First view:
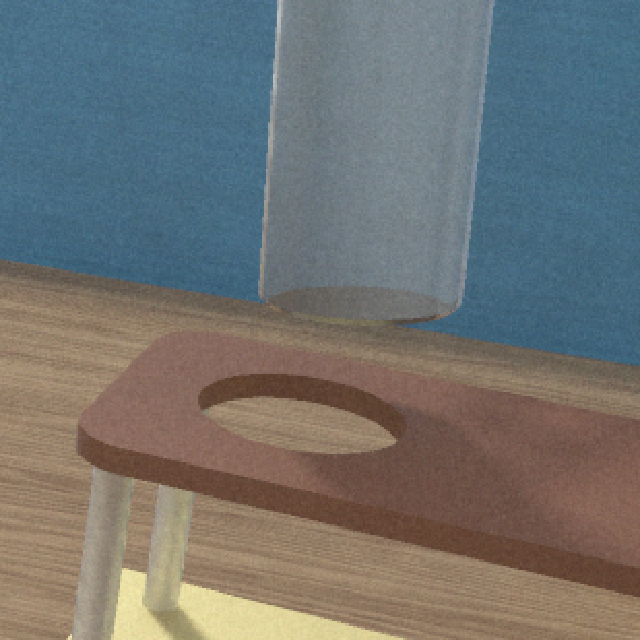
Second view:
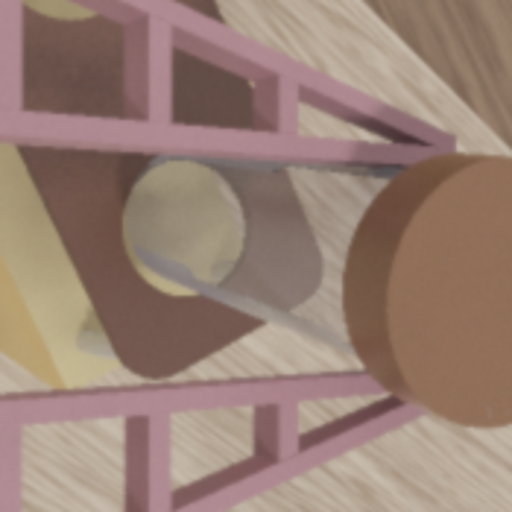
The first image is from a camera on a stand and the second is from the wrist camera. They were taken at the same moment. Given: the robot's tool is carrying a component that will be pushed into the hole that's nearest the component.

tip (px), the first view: (358,305)
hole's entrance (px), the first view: (301,411)
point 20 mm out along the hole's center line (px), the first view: (330,253)
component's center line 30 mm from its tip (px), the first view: (381,44)
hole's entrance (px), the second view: (189,227)
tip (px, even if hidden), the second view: (191,214)
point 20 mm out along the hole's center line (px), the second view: (235,224)
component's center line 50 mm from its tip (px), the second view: (331,250)
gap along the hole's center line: 0.013 m
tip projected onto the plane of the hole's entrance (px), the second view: (163,217)
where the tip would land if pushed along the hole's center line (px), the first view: (338,408)
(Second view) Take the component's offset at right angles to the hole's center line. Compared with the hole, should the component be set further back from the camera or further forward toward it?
Further back
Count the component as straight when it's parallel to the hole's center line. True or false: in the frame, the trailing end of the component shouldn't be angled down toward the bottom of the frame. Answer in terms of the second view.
True
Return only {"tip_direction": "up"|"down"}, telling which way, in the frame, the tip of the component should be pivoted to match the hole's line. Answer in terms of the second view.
{"tip_direction": "down"}
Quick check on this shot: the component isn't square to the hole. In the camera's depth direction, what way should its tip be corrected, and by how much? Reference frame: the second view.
Toward the camera, 2°
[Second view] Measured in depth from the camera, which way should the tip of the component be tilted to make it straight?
Toward the camera
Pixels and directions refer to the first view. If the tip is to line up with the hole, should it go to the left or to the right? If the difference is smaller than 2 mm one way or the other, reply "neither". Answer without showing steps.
left
